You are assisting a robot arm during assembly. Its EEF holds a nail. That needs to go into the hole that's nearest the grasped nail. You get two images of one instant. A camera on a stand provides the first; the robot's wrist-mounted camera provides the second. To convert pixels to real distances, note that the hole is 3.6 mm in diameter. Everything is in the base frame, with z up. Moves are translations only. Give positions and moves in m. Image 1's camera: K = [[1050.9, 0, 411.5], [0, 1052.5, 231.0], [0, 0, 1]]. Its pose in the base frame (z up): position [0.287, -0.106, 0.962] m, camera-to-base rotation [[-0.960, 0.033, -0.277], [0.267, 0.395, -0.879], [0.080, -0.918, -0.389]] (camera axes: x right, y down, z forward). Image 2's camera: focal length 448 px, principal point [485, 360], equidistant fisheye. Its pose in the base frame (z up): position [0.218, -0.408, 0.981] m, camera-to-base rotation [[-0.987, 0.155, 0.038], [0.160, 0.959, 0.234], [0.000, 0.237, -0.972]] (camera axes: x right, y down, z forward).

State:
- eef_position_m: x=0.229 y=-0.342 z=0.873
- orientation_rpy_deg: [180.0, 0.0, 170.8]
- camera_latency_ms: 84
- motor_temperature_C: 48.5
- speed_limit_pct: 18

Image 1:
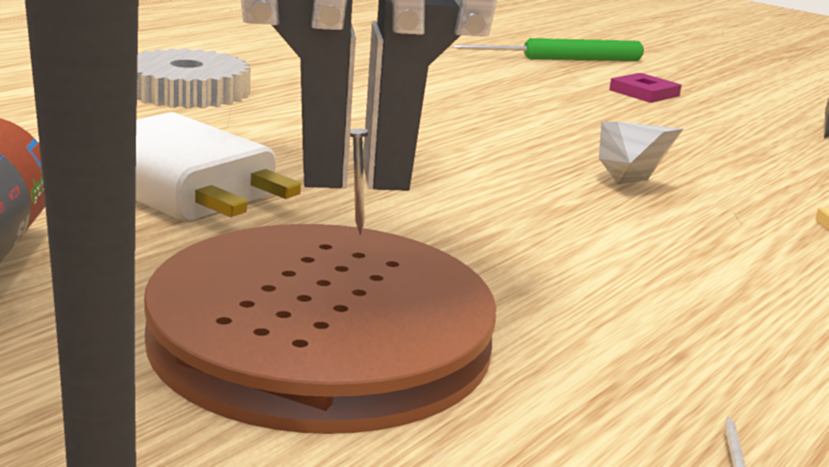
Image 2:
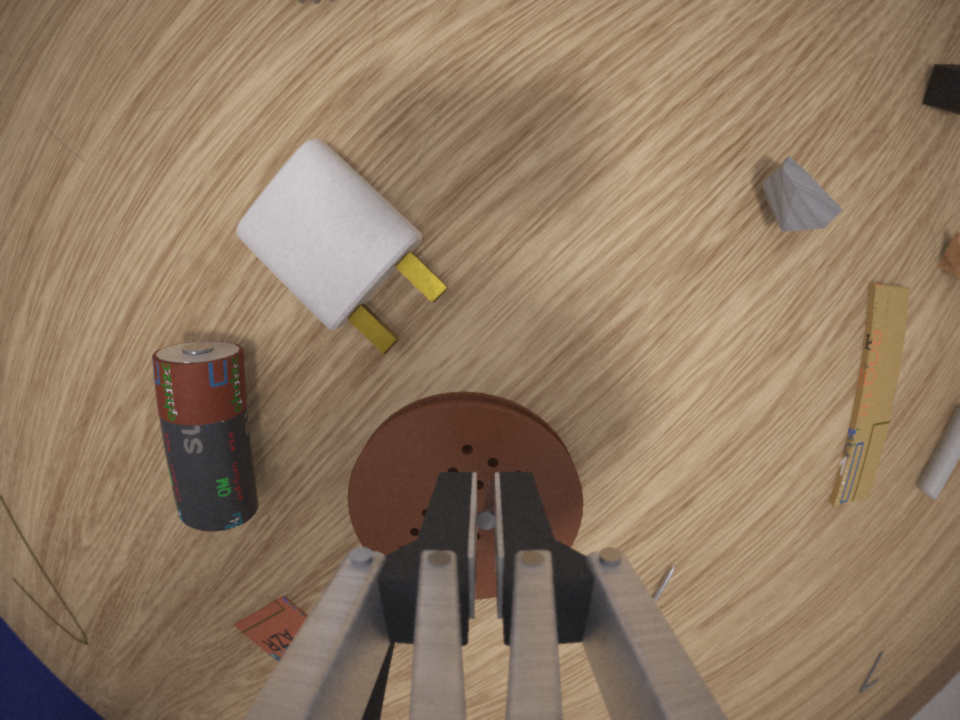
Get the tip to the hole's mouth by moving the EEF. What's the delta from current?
x=-0.001 y=-0.002 z=-0.007
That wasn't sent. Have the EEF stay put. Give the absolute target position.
x=0.229 y=-0.342 z=0.873
